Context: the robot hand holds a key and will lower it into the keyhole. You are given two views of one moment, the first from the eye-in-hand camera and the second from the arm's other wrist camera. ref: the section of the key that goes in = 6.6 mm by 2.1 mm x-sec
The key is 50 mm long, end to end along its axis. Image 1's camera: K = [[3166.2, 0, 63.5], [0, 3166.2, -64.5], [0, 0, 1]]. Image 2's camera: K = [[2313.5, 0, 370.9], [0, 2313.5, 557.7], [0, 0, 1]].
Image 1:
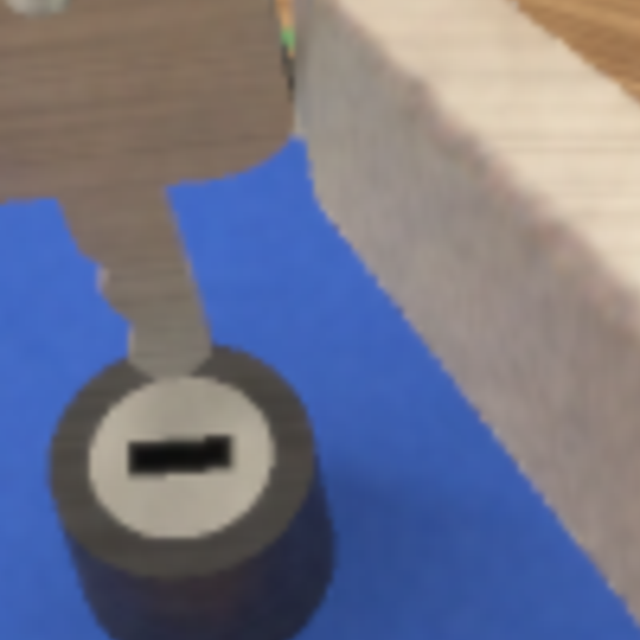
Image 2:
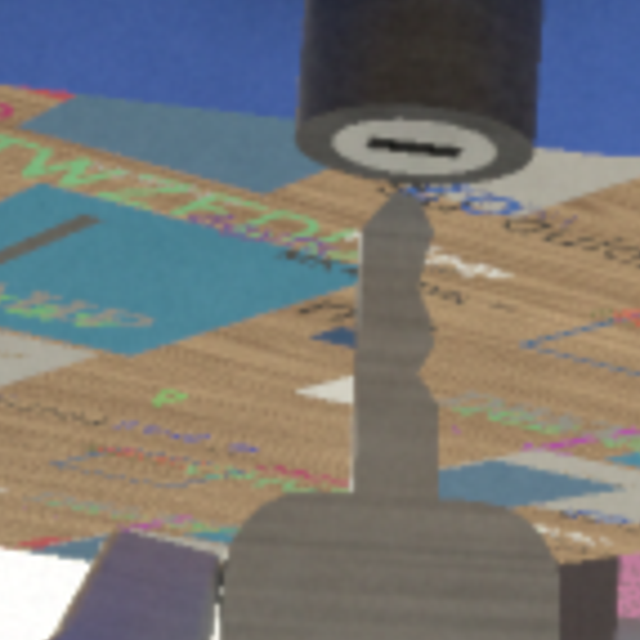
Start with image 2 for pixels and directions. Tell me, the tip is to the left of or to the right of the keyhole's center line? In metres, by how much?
left, 0.0006 m
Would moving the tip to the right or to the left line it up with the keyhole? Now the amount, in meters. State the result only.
right, 0.0006 m
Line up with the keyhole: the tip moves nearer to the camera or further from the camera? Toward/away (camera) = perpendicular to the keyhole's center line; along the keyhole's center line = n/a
nearer
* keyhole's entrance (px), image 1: (180, 456)
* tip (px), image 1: (170, 366)
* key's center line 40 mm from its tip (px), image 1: (56, 26)
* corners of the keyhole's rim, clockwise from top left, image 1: (127, 443), (233, 434), (234, 470), (127, 478)
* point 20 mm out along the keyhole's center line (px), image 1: (137, 297)
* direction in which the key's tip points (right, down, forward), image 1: [0.20, 0.61, 0.77]
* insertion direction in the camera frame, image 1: [0.16, 0.63, 0.76]
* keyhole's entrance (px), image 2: (414, 147)
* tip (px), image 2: (403, 197)
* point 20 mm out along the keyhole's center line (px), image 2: (396, 401)
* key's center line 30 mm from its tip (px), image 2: (391, 571)
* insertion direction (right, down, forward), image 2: [0.07, -0.99, 0.15]
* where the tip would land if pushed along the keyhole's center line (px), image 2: (405, 170)
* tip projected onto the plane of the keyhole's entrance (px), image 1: (175, 383)
